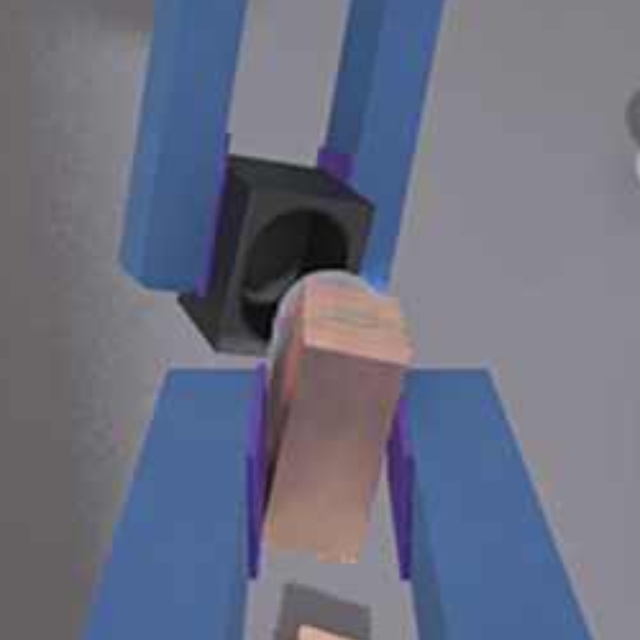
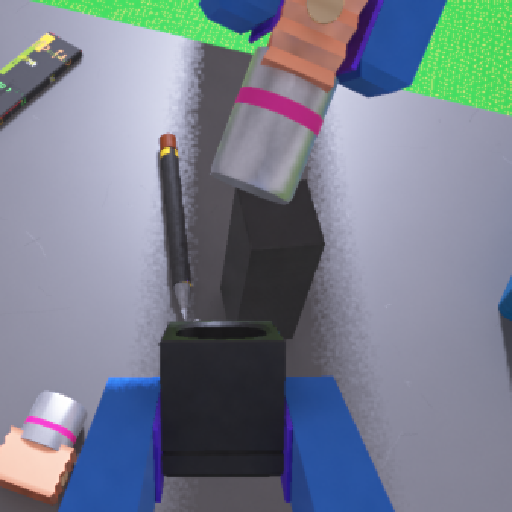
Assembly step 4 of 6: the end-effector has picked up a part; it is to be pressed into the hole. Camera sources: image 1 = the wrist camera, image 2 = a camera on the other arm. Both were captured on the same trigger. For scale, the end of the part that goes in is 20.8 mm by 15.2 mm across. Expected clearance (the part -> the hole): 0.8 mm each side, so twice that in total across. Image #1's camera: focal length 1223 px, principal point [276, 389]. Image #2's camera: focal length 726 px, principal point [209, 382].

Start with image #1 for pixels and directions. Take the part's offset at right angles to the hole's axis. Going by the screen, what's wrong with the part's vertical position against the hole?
It's high
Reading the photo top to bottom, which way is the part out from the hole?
Toward the top
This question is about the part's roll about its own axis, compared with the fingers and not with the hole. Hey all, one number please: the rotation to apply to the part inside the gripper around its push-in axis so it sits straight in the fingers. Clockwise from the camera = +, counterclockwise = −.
-12°
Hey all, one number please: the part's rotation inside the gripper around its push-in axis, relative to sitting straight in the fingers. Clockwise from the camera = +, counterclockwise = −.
12°
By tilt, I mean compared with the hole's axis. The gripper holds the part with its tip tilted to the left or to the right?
The tip is tilted to the right.
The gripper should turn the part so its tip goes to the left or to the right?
So the tip goes to the left.
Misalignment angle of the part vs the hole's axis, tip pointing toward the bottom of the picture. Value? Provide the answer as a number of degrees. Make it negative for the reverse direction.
5
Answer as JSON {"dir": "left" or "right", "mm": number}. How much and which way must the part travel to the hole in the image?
{"dir": "right", "mm": 4.9}
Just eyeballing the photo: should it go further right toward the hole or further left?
It should go further right.
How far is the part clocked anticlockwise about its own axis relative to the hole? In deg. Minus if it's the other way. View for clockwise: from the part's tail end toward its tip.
1
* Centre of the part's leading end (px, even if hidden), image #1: [327, 341]
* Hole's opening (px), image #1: [296, 280]
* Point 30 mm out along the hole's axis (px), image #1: [373, 355]
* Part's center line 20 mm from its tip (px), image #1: [328, 395]
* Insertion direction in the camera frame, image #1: [-0.33, -0.41, 0.85]
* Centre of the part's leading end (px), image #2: [248, 188]
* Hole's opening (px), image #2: [221, 329]
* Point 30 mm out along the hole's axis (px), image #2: [221, 160]
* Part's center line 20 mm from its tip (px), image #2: [291, 77]
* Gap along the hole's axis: 25.2 mm
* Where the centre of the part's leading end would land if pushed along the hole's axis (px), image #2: [248, 329]
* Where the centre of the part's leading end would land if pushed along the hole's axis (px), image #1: [267, 280]
